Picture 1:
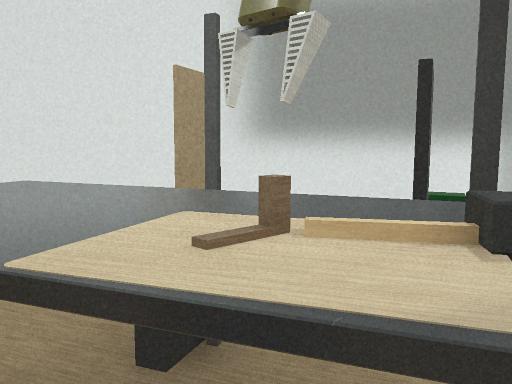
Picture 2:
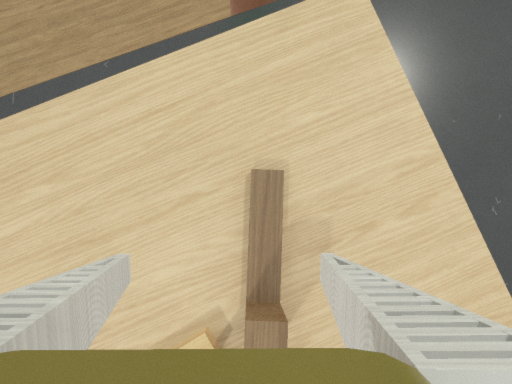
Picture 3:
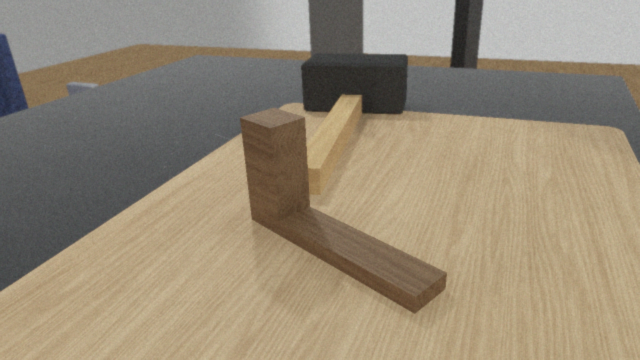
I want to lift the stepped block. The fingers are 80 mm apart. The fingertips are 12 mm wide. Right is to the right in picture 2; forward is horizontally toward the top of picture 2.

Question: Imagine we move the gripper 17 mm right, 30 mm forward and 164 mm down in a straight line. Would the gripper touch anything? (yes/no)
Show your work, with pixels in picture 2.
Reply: Path of the gripper's tip: (225, 266) to (258, 213)
Height above the table: 160 mm to -4 mm
After 163 mm, a finger hits the table at (304, 220).
Answer: yes
